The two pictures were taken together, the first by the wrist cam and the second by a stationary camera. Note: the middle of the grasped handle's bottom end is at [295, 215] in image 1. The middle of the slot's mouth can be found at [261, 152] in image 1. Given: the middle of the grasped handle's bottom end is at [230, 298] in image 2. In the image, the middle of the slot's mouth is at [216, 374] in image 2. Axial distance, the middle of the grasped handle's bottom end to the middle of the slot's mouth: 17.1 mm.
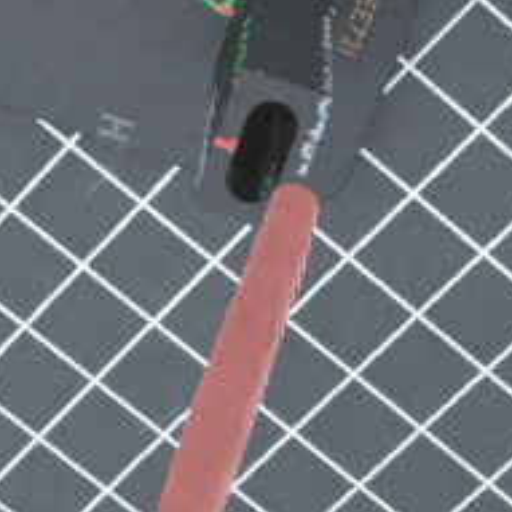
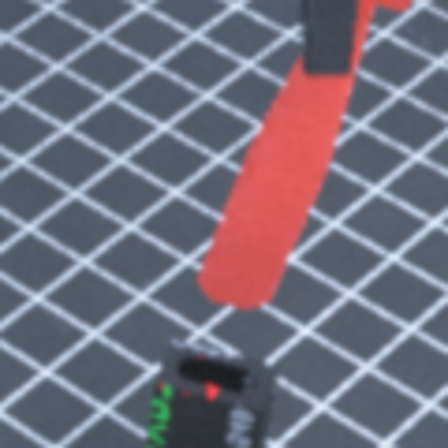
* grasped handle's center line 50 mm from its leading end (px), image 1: [203, 469]
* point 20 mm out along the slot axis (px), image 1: [256, 215]
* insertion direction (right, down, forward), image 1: [0.07, -0.32, 0.94]
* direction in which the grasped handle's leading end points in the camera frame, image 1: [0.25, -0.43, 0.87]
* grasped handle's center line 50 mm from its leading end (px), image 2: [293, 147]
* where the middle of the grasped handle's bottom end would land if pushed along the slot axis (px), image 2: [221, 357]
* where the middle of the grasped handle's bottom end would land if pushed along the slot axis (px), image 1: [297, 162]
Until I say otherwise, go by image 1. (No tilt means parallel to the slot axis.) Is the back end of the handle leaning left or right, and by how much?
Left, 10.3°
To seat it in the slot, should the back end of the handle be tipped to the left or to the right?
right
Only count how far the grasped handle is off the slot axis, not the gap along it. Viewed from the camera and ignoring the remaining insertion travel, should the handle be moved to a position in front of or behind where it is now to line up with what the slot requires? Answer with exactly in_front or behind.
in_front
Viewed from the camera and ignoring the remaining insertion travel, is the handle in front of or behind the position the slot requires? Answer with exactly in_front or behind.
behind
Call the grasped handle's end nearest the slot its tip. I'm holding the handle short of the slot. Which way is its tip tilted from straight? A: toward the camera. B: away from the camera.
A
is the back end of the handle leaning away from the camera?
yes
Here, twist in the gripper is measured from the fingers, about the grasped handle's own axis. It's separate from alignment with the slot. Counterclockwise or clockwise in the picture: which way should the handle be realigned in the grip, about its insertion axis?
counterclockwise
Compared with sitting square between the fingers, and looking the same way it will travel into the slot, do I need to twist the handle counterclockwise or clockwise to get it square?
counterclockwise
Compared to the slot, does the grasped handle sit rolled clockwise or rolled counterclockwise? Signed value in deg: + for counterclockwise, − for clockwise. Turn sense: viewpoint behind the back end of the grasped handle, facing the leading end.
+8.5
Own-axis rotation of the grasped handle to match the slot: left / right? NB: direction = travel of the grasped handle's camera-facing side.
right
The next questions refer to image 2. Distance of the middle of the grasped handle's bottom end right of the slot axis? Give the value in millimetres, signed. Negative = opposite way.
+0.5
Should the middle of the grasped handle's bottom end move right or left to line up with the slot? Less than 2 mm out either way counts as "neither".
neither
